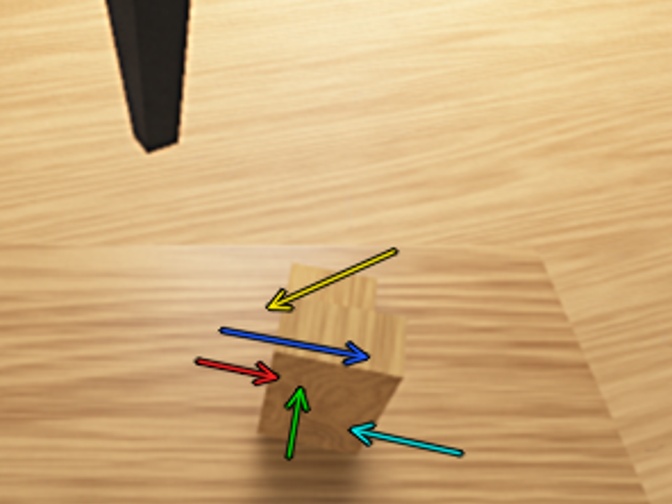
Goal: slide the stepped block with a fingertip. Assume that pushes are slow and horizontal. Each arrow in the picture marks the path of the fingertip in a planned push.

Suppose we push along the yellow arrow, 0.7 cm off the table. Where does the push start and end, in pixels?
From (394, 251) to (270, 307)

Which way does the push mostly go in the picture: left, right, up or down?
left

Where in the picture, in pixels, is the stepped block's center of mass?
(324, 365)

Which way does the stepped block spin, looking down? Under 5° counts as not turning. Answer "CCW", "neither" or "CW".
CCW
